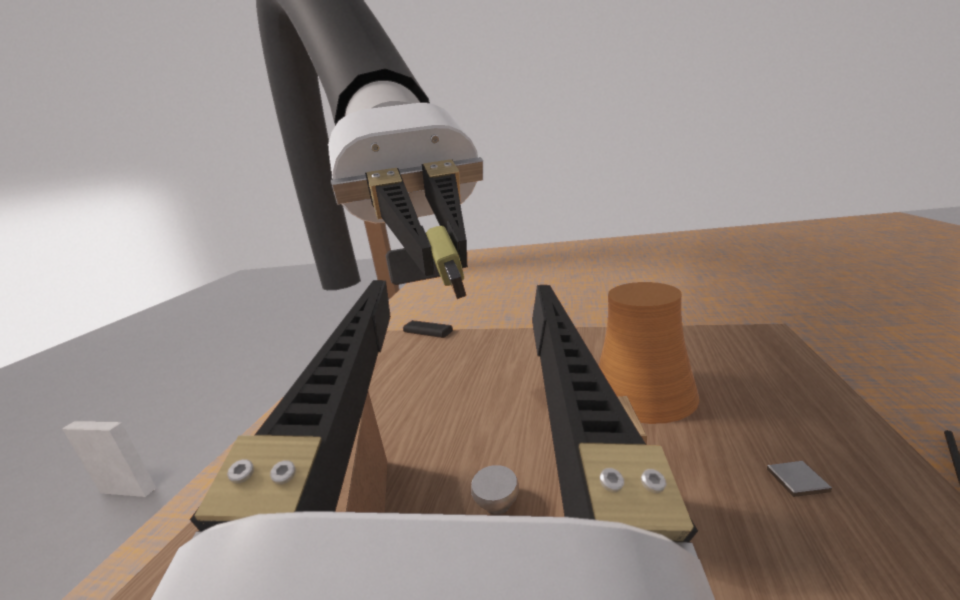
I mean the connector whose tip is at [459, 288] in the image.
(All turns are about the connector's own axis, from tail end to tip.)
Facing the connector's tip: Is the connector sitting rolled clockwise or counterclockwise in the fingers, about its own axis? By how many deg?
10° counterclockwise
